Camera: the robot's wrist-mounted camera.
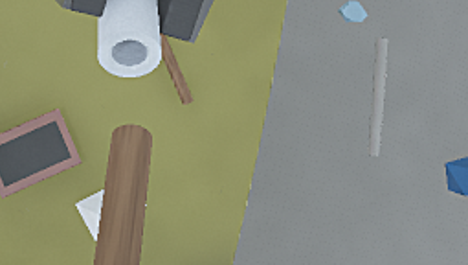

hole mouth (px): (129, 55)
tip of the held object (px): (132, 135)
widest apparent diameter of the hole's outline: 37 px
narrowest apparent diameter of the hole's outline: 26 px
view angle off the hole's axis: 42°
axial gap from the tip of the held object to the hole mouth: 28 mm
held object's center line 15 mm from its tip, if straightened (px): (134, 194)
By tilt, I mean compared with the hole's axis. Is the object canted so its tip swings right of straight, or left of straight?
Right
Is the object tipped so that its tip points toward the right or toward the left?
Its tip points toward the right.
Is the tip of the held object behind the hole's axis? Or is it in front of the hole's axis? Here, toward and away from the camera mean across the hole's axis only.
in front
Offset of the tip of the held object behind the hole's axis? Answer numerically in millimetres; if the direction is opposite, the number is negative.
-2
